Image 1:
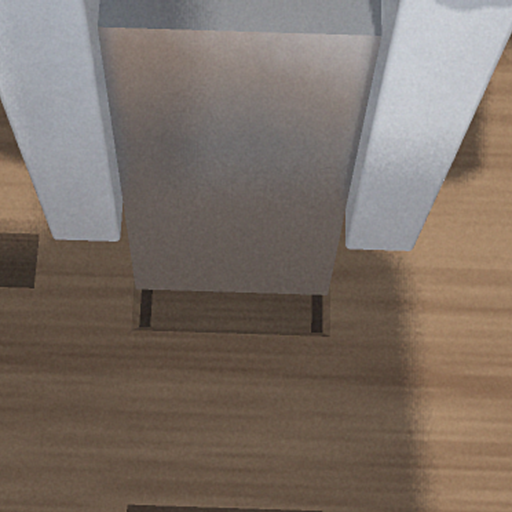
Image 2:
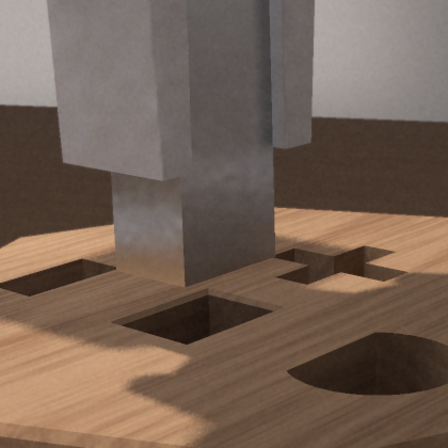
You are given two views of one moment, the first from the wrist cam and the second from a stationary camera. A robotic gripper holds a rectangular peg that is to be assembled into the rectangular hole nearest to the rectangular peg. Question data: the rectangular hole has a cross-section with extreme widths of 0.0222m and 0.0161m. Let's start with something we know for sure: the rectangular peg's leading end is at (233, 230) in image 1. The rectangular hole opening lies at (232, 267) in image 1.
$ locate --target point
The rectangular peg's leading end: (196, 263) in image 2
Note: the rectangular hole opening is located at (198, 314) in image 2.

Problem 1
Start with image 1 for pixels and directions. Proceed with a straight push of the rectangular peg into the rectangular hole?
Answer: Yes. It's lined up and straight, so guide it straight in.
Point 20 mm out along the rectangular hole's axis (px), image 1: (235, 178)
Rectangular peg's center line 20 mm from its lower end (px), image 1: (236, 131)
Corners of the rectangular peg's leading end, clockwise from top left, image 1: (143, 169), (327, 175), (327, 295), (135, 289)
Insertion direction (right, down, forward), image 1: [-0.01, 0.35, 0.94]
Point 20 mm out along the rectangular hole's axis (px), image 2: (194, 198)
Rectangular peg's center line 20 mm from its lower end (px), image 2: (191, 144)
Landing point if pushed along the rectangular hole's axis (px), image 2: (198, 314)
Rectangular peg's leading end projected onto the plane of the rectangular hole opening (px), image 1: (232, 267)
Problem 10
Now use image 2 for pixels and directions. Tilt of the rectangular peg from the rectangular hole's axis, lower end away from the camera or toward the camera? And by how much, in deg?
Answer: 0°
